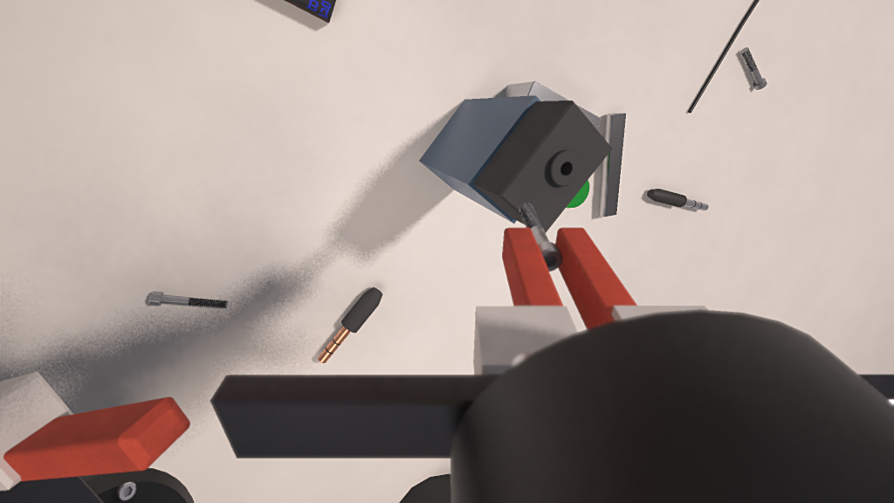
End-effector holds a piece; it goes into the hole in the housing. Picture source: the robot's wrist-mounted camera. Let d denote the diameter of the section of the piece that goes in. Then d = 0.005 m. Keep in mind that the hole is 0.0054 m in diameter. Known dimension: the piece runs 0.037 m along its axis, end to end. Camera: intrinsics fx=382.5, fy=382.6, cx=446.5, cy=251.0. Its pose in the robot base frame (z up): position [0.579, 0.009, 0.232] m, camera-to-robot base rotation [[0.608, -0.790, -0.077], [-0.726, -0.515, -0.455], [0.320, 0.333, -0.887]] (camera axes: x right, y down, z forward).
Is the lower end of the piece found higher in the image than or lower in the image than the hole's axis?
lower

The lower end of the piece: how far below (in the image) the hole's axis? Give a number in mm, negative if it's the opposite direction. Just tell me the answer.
18

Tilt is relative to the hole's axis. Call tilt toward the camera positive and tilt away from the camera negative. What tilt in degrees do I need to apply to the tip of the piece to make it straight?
+15°

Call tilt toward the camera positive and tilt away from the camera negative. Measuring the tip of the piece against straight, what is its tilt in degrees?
-15°

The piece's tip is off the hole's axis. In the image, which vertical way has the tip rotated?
Up

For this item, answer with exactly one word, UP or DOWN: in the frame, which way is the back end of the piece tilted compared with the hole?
DOWN

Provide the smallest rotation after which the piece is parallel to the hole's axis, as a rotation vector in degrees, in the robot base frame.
[8, 19, 0]

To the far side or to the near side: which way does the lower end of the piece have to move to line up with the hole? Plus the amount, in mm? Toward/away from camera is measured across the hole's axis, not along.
far side, 12 mm

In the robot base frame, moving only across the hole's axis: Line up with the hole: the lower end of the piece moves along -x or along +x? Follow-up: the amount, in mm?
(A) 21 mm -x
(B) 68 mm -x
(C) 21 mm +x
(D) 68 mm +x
C

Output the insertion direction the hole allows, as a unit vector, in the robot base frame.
[0.00, 0.00, -1.00]

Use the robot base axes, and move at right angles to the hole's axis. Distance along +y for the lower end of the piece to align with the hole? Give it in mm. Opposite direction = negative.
-5

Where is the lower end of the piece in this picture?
(525, 208)

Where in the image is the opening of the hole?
(566, 168)

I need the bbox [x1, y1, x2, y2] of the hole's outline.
[560, 161, 572, 176]

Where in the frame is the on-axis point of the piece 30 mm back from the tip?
(544, 249)

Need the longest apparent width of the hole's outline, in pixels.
15 px

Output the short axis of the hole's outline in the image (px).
12 px

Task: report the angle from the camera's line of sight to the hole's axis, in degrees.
37°

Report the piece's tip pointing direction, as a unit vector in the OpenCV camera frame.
[0.00, -0.50, 0.87]

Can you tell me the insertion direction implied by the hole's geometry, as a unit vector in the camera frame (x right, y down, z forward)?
[-0.32, -0.33, 0.89]

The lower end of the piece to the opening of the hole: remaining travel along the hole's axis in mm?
3 mm

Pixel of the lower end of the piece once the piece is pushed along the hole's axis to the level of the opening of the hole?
(522, 206)
